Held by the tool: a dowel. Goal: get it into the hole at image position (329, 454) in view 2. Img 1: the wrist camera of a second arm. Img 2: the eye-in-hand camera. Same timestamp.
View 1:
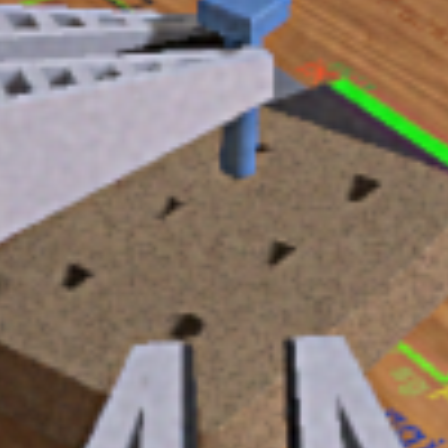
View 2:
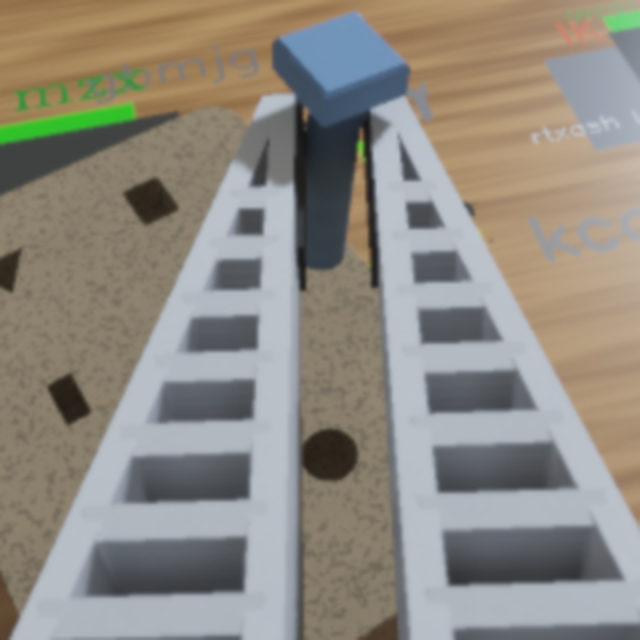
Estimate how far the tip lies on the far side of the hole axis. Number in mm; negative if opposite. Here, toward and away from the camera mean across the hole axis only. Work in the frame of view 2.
12.2

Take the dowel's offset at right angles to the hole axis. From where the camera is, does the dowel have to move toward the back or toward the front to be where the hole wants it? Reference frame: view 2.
front

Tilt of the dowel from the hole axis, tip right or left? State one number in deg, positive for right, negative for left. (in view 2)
-6.3

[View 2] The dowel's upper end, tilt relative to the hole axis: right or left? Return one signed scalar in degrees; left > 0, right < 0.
-6.3

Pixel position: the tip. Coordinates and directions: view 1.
[237, 170]

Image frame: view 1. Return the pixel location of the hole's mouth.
[182, 326]

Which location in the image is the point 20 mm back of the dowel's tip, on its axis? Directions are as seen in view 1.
[241, 80]

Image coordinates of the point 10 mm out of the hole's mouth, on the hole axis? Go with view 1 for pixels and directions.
[180, 285]

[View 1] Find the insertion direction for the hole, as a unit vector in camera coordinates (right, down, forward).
[0.02, 0.75, 0.66]

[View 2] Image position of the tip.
[320, 255]

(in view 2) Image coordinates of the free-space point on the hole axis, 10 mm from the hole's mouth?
[326, 420]

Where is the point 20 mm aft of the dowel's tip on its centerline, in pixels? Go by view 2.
[330, 154]

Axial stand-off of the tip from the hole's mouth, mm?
32.9 mm

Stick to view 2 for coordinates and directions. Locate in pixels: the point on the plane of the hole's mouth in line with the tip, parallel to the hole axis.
[329, 384]

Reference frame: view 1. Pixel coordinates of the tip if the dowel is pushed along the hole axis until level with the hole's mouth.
[239, 312]

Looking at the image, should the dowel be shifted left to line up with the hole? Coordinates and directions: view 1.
Yes

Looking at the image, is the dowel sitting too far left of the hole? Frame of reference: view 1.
No
